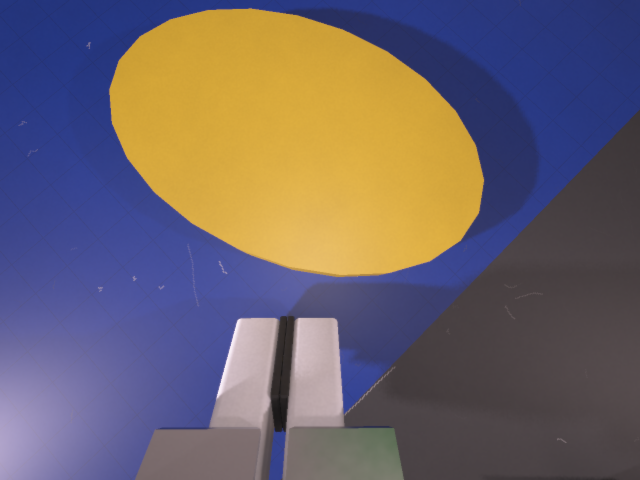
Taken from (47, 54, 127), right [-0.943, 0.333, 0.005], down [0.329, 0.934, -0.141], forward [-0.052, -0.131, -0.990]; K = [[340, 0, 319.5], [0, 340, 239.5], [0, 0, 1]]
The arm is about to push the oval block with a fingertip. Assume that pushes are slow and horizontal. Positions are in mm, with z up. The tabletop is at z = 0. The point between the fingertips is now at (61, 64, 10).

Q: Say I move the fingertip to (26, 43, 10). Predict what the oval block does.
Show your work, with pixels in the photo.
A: The push goes from (288, 333) to (366, 239).
In the photo, it goes mostly up.
The center of mass is at (295, 146).
The push's line passes right of the center of mass.
Pushing up, right of the center of mass, turns it counterclockwise.
Answer: It slides, and turns counterclockwise by about 15° (seen from above).

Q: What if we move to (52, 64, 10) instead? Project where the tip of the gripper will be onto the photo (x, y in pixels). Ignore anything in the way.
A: (314, 323)

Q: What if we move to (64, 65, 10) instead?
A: (281, 338)

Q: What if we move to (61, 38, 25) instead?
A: (255, 254)
